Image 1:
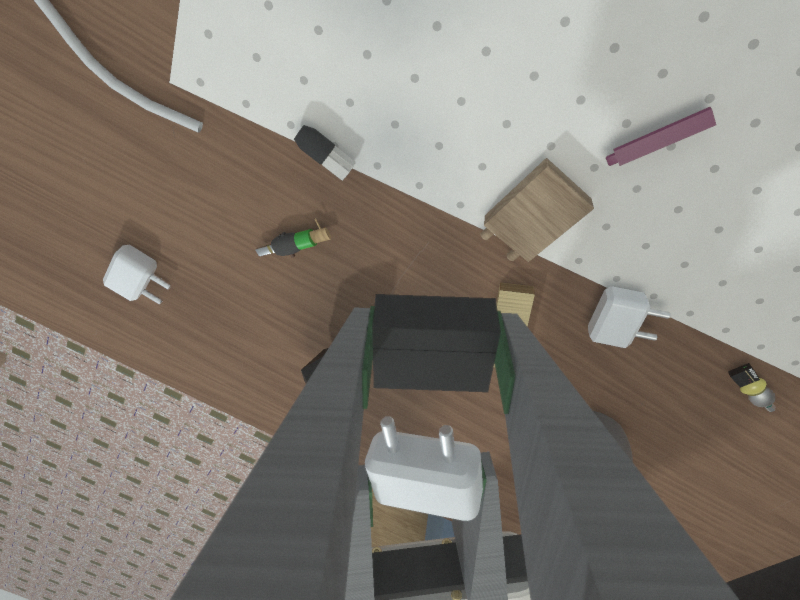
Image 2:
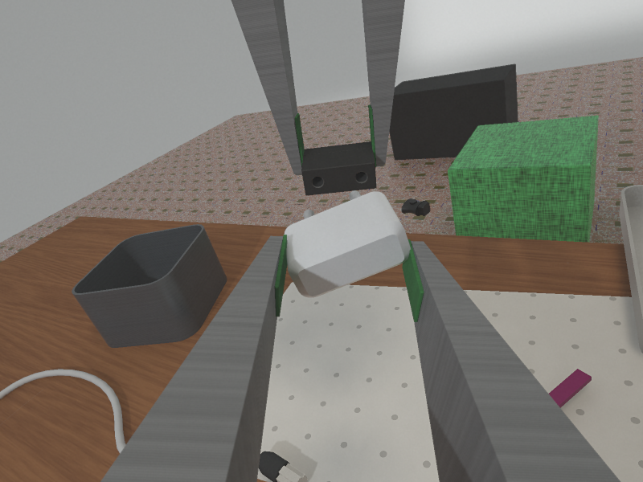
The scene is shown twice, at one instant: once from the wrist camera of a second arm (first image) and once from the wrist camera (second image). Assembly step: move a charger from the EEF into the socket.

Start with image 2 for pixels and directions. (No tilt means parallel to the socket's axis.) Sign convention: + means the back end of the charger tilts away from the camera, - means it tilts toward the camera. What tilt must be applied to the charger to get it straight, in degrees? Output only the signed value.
+2

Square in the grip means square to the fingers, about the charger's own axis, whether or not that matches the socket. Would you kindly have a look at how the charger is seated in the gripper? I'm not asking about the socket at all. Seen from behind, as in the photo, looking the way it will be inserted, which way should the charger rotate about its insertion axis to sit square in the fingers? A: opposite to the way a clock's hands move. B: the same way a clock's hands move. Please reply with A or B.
B

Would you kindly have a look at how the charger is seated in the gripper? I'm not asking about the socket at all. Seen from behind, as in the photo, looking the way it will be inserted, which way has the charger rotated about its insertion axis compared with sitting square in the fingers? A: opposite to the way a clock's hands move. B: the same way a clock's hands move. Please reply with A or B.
A

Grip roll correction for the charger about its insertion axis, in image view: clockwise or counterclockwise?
clockwise

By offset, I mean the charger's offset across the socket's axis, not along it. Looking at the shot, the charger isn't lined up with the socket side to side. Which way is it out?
Left

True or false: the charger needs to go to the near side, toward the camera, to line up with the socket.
False

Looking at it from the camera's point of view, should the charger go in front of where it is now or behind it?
behind

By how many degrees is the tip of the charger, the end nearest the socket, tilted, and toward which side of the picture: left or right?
9° to the left

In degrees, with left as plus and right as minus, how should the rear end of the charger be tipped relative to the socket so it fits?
+9°

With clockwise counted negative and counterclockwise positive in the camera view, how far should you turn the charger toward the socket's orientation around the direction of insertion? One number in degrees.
-14°

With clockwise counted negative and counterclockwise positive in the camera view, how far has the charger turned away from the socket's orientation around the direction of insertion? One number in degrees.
+14°
